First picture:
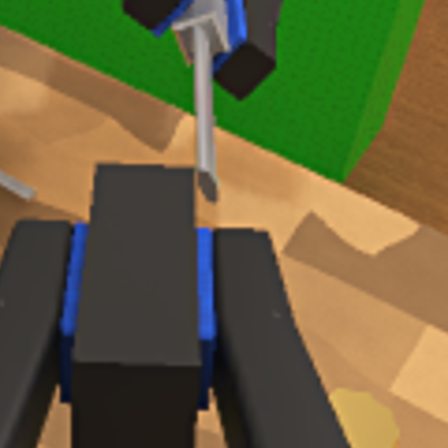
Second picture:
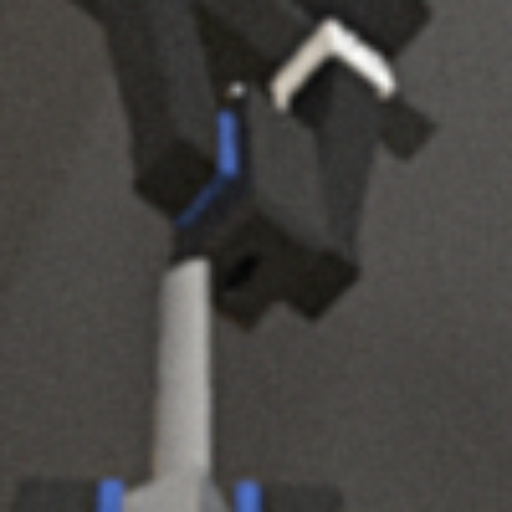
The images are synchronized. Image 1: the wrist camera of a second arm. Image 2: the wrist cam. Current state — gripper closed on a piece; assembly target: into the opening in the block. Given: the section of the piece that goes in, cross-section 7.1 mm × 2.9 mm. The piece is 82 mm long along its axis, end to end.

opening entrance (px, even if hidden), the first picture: [145, 222]
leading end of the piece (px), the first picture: [207, 186]
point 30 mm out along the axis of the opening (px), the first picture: [149, 128]
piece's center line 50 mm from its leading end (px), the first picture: [201, 54]
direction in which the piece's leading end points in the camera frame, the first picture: [-0.01, 0.36, -0.93]
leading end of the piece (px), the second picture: [185, 273]
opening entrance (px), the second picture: [240, 274]
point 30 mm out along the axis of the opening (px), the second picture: [245, 376]
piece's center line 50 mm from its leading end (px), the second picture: [181, 473]
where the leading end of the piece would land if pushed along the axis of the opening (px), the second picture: [186, 237]
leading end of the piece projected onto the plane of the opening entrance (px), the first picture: [209, 227]
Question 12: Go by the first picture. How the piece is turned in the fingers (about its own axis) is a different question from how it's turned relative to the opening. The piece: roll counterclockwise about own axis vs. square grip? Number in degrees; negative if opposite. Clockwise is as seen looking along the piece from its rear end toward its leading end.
29
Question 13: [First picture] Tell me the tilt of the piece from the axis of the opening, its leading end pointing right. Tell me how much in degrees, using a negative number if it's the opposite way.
0
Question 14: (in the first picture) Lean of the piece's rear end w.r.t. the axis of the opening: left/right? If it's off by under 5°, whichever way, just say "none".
none
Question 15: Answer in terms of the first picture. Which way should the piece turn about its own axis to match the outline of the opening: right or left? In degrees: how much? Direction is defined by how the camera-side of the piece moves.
right, 23°
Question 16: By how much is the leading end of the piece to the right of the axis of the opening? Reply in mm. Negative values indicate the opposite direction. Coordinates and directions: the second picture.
-8
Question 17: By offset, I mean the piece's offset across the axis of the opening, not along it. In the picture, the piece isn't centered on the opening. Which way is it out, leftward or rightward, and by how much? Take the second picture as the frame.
Leftward, 8 mm
